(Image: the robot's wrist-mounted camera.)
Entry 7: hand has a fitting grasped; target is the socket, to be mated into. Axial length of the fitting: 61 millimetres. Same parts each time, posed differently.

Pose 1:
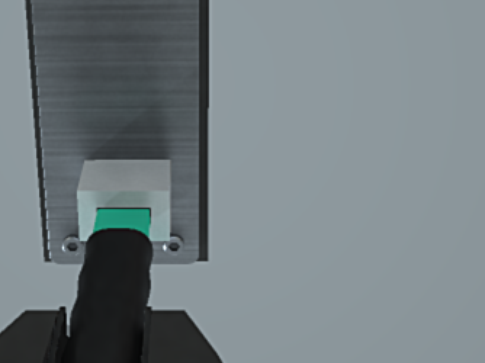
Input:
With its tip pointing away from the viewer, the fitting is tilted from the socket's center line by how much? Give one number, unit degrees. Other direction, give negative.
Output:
0.0
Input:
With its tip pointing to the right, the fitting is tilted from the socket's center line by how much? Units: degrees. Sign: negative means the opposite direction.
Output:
0.3
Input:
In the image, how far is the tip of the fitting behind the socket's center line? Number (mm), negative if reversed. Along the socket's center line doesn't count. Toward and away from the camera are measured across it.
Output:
0

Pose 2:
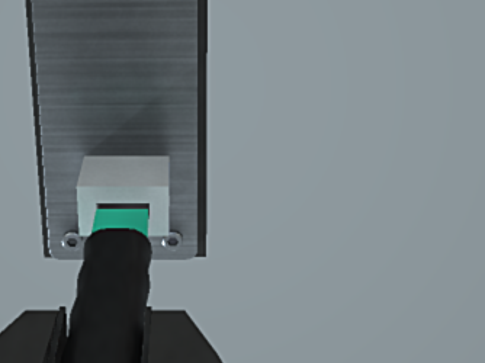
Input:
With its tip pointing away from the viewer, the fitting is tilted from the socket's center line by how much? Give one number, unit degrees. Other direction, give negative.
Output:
0.0
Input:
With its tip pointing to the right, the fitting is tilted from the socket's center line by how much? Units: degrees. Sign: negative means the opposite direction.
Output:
0.0
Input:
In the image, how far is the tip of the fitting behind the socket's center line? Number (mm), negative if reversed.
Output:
0

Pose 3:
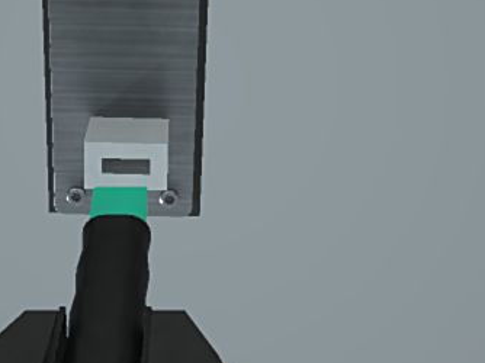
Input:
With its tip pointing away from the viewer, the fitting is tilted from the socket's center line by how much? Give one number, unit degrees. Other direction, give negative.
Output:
-8.0
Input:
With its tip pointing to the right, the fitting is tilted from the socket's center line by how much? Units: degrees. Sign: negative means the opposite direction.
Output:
-1.4
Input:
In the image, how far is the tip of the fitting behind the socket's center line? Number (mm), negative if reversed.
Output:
-3

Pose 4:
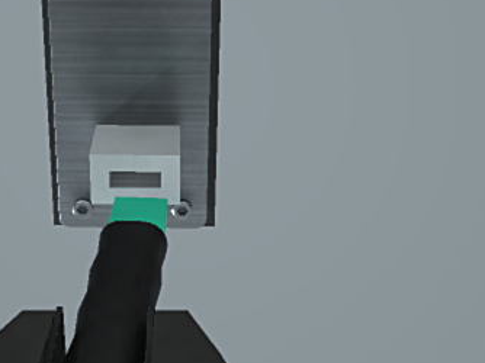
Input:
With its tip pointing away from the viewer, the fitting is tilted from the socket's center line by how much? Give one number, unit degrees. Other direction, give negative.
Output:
-3.1
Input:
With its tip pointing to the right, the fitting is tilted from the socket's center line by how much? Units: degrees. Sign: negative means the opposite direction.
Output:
4.2
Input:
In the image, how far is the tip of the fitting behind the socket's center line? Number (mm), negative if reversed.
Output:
2

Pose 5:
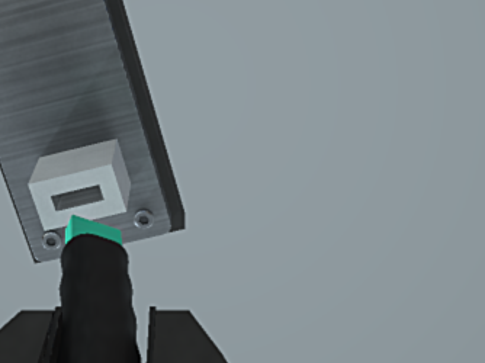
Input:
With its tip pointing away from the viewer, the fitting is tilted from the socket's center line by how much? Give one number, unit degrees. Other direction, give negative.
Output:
4.0
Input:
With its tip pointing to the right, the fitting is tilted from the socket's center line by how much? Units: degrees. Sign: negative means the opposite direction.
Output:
-6.5
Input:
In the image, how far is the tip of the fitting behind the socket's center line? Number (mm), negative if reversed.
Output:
1

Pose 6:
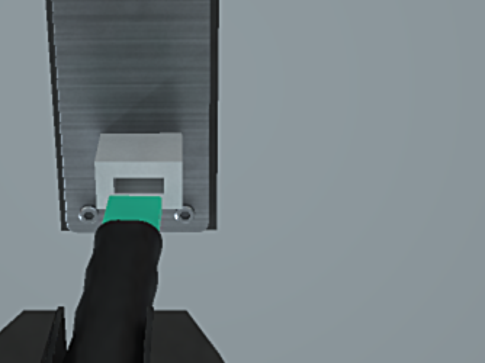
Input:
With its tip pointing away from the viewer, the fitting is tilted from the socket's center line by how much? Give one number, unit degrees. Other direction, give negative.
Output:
-3.8
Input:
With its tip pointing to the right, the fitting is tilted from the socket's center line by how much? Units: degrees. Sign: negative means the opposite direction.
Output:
2.7
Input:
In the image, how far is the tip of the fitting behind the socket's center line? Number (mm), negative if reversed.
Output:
-2

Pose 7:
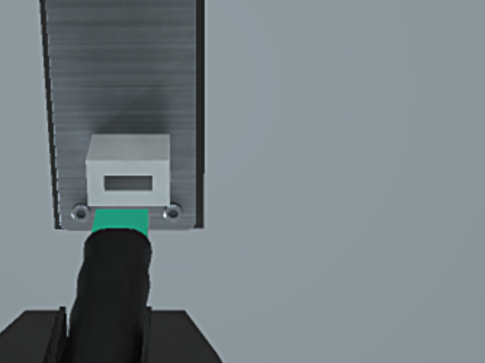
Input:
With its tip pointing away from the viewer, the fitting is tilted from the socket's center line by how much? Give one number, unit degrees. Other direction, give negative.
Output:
0.0
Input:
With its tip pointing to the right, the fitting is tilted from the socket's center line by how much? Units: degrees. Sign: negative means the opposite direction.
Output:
0.0
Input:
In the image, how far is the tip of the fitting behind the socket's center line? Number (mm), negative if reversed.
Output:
-2

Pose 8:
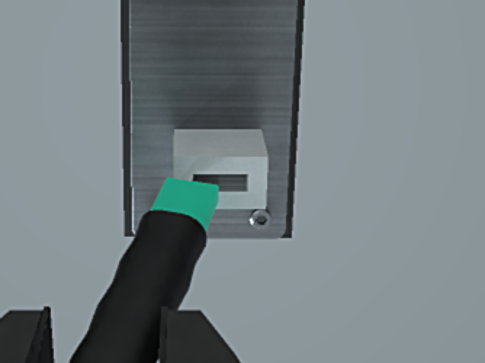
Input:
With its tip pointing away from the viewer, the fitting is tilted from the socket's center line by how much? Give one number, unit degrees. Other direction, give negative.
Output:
-12.6
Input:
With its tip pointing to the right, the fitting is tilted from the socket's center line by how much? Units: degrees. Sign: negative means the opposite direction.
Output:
17.7
